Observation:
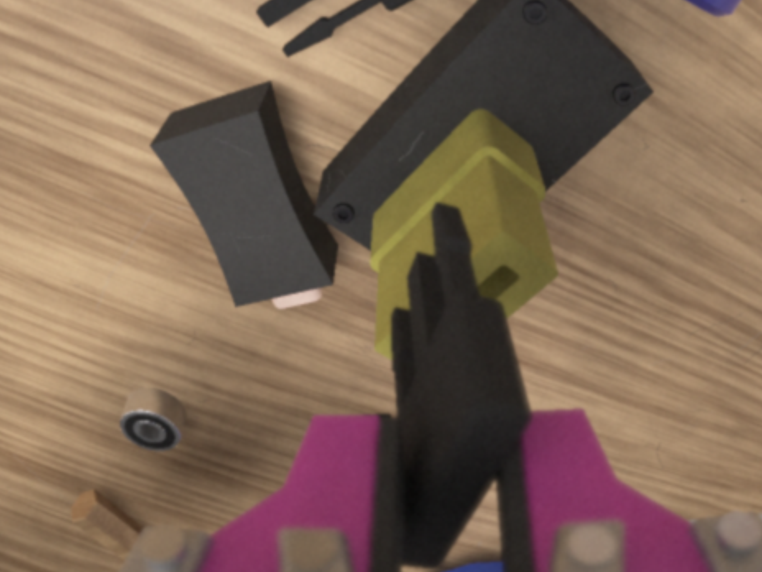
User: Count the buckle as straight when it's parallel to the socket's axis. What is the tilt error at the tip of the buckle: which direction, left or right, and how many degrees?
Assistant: Left, 3.4°
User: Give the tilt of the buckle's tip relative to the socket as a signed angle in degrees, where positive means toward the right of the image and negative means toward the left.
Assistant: -3.4°
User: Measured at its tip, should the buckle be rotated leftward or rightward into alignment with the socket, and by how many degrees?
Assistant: Rightward, 3.4°
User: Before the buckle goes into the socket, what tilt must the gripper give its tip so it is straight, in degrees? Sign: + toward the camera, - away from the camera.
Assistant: +3.4°
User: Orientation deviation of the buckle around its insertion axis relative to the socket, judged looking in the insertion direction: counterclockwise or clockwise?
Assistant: counterclockwise
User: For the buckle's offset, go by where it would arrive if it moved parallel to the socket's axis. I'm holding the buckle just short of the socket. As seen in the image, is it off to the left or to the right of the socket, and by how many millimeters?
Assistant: To the left, 6.5 mm
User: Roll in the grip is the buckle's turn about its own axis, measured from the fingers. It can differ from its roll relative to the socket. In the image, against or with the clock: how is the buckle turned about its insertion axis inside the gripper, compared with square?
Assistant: with the clock
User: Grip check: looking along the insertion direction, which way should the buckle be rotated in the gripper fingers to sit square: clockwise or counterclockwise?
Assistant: Counterclockwise
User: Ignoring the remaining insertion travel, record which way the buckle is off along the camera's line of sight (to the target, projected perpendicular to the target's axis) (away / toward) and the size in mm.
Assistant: Toward, 20.3 mm
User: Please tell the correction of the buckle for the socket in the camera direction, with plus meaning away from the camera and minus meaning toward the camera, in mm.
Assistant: +20.3 mm
